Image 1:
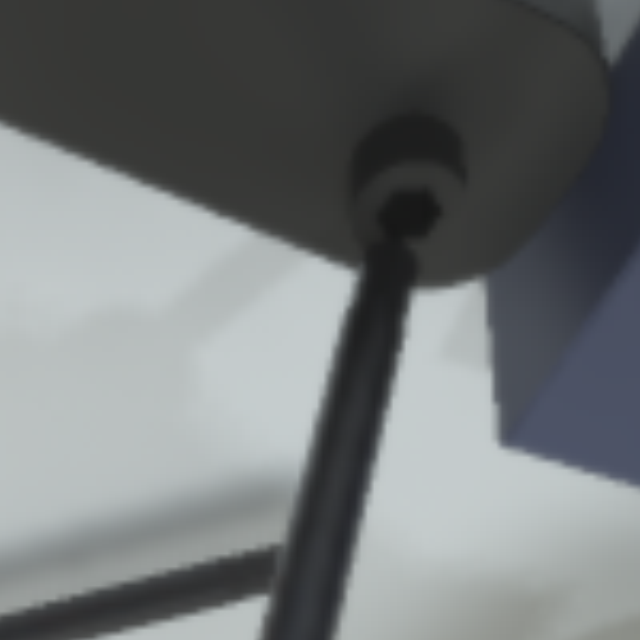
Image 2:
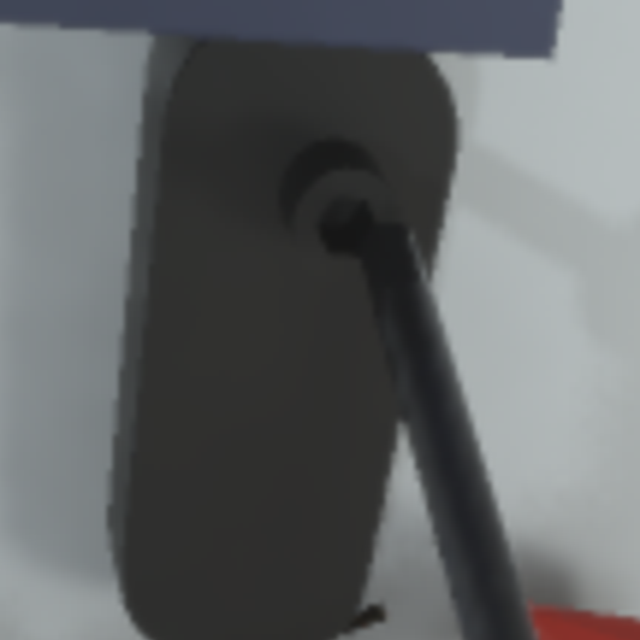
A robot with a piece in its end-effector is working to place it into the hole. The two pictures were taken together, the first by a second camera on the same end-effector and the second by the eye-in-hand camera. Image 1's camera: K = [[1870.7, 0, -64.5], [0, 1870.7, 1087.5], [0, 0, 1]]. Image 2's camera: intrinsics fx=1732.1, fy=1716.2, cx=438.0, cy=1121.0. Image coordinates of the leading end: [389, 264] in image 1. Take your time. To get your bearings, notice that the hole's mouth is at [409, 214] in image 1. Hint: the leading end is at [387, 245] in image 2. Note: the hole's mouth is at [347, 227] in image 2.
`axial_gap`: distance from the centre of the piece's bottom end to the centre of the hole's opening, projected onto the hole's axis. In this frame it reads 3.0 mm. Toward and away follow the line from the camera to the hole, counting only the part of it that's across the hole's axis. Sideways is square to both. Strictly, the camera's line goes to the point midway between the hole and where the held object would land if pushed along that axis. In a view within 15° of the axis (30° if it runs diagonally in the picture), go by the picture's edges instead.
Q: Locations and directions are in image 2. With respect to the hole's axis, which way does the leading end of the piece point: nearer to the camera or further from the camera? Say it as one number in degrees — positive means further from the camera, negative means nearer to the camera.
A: -9.1
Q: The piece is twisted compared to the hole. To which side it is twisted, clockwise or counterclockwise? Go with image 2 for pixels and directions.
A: Counterclockwise
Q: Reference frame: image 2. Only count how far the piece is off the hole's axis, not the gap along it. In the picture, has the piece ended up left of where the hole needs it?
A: No
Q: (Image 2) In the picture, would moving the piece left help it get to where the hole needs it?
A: Yes
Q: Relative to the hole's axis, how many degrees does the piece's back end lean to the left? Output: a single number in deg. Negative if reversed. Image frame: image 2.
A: 6.6
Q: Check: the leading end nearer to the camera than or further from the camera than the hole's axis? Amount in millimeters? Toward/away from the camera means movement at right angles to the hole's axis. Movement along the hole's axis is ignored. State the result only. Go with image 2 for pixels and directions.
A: Further, 2.2 mm
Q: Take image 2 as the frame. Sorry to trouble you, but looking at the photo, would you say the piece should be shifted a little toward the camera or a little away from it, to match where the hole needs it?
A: toward
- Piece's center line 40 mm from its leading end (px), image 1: [323, 531]
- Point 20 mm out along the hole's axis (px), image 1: [417, 355]
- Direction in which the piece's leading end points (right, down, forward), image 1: [0.27, -0.80, 0.53]
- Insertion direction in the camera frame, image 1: [0.09, -0.87, 0.49]
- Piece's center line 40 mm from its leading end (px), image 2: [467, 526]
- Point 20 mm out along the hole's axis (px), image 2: [390, 318]
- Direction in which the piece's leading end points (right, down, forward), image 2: [-0.19, -0.86, 0.46]
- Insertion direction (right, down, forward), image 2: [-0.23, -0.75, 0.62]
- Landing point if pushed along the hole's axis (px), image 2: [380, 232]
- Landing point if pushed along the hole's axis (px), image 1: [388, 244]
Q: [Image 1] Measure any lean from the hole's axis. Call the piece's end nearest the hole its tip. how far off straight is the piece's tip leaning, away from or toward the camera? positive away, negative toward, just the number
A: +6.4°
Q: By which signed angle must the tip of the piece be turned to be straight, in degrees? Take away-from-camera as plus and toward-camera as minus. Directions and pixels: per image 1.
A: -6.4°
